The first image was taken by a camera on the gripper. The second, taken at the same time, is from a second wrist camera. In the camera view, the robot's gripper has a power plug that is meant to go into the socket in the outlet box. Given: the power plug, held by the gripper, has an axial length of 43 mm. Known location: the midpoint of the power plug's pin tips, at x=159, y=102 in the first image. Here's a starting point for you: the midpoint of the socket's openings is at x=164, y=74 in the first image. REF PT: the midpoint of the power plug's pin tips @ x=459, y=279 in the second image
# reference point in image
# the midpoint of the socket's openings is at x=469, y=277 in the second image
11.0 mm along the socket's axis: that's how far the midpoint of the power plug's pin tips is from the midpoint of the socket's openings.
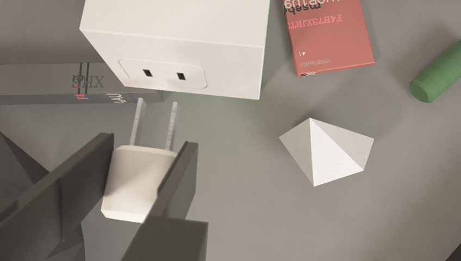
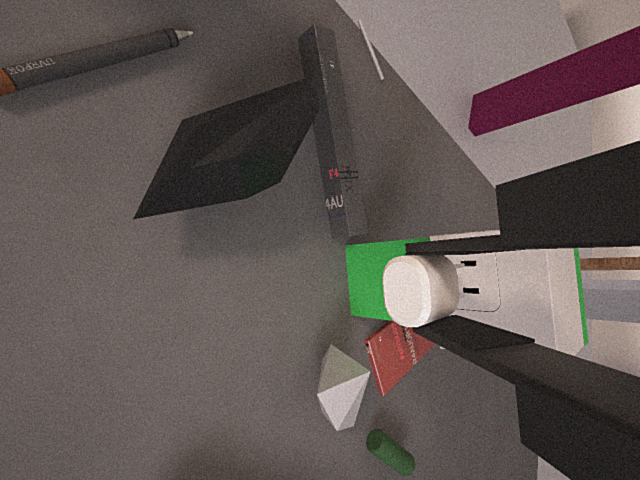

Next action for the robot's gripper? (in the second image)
It's lined up and straight, so push it straight in.
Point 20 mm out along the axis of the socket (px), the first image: x=156, y=126
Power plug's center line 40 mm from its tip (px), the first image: x=139, y=211
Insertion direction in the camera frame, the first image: [0.12, -0.96, 0.24]
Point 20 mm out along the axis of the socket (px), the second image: x=447, y=282
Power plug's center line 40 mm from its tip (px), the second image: x=407, y=290
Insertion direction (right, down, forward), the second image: [0.76, -0.04, 0.65]
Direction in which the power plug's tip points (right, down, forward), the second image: [0.75, -0.02, 0.66]
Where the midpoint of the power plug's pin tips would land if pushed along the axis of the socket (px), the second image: x=470, y=277
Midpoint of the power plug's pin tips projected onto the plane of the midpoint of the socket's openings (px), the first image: x=164, y=74

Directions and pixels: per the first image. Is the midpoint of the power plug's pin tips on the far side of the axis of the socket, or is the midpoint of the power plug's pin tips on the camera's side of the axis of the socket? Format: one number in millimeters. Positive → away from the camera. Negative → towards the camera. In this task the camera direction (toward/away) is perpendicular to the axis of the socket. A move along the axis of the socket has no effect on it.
-0.4

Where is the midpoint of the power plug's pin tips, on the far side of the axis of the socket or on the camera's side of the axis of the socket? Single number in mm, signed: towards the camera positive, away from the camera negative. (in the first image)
0.4
